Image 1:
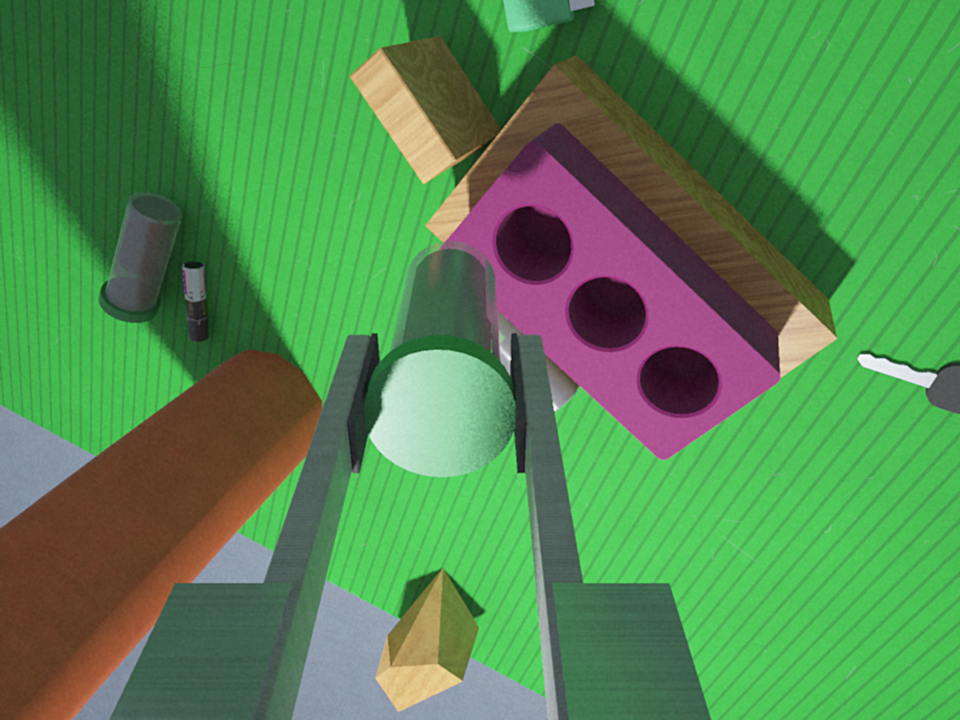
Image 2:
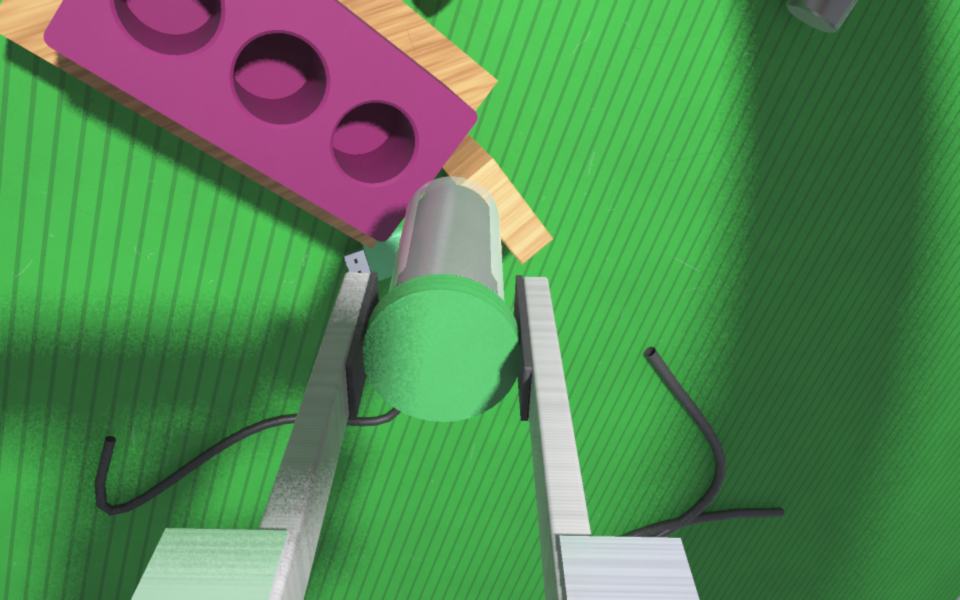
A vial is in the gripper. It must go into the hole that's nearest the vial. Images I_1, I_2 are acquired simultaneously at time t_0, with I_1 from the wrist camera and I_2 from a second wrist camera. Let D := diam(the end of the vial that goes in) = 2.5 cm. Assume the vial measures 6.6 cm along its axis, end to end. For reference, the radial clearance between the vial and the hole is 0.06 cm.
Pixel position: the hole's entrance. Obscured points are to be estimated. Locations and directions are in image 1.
(532, 245)
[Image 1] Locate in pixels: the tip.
(450, 282)
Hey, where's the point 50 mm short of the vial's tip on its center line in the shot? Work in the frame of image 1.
(443, 375)
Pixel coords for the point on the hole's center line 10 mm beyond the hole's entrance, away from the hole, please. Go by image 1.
(524, 255)
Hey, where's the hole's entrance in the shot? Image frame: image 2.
(375, 145)
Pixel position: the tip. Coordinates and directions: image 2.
(452, 219)
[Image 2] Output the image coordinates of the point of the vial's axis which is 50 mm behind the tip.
(445, 315)
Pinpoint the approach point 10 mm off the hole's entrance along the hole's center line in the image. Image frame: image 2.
(382, 155)
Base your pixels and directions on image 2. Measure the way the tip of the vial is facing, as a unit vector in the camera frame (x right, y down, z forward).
[0.00, -0.49, 0.87]
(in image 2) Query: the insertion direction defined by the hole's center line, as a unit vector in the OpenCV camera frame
[-0.33, -0.49, 0.81]
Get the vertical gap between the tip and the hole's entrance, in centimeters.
5.02 cm
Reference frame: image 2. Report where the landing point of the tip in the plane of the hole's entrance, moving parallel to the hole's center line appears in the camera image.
(405, 156)
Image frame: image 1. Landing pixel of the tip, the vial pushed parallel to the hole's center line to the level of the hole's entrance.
(504, 228)
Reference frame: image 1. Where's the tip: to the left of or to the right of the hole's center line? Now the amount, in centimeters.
left, 0.97 cm
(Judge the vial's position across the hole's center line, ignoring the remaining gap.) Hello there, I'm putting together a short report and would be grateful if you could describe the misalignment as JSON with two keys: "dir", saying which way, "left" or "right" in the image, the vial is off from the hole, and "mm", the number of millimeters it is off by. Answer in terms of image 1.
{"dir": "left", "mm": 9.7}
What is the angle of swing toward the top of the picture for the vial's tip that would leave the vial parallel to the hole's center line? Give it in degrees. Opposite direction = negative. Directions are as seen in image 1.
-1.2
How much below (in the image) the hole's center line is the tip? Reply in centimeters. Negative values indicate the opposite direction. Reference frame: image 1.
-0.47
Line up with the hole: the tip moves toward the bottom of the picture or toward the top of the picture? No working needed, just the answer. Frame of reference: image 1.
down
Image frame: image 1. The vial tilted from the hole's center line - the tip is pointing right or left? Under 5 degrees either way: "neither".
left
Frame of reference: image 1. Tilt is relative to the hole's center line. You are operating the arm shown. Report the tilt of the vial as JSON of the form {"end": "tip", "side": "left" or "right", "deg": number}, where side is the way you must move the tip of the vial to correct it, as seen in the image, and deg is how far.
{"end": "tip", "side": "right", "deg": 19.2}
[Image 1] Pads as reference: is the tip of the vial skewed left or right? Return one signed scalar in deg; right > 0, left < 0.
0.0
